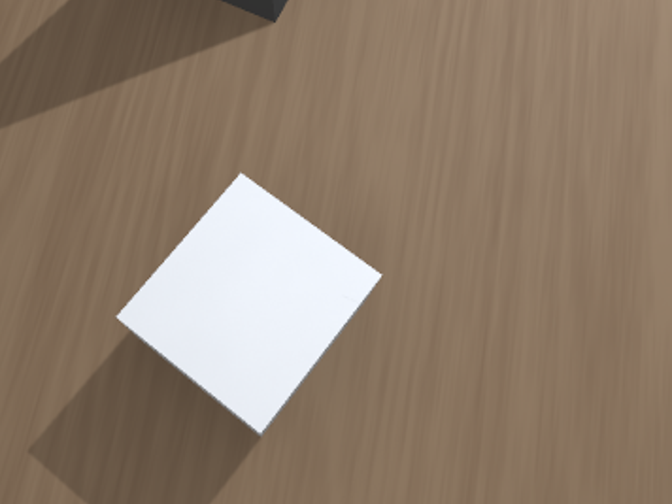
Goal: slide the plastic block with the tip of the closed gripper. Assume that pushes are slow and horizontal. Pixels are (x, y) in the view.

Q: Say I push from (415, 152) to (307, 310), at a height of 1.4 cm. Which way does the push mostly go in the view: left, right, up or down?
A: down

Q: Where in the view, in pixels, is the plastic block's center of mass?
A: (251, 308)

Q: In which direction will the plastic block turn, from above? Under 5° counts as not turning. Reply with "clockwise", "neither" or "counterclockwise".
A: clockwise
